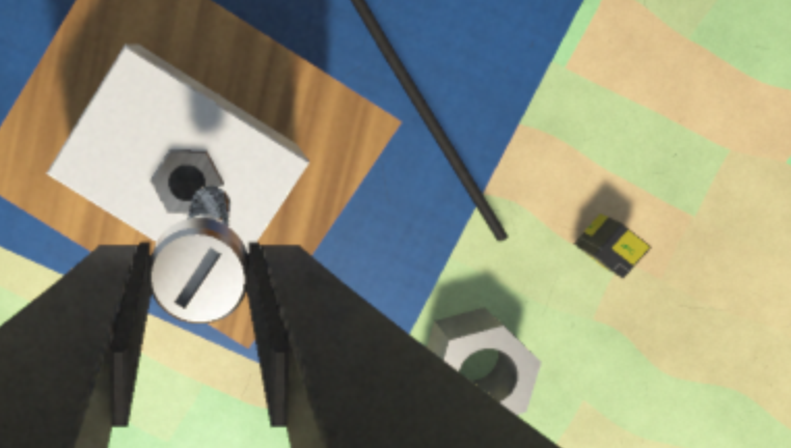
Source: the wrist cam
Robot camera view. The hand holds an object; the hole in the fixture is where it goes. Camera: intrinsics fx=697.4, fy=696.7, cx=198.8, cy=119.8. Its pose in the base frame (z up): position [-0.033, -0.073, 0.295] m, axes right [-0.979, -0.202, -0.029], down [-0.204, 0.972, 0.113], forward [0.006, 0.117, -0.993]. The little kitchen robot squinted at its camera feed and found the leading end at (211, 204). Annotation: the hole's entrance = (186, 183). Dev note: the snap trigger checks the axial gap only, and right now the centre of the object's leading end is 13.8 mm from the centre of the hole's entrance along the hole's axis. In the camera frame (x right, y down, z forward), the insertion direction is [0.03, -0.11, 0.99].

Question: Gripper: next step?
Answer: Swing the object's rear end 3° right and 4° up in the image, pivoting on its leading end. Shift the object 5.5 mm left and 1.3 mm up in the image. Then guide it straight in.
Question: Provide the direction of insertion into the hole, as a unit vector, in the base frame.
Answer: [0.00, 0.00, -1.00]
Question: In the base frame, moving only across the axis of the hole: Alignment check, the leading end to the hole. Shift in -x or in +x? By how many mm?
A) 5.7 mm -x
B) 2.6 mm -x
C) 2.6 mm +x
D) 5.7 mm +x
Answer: D
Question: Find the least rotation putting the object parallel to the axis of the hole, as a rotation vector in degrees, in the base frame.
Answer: [5, -2, 0]
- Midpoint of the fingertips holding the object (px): (199, 268)
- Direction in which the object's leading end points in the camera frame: [0.07, -0.18, 0.98]
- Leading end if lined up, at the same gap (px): (183, 197)
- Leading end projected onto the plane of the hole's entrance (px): (212, 189)
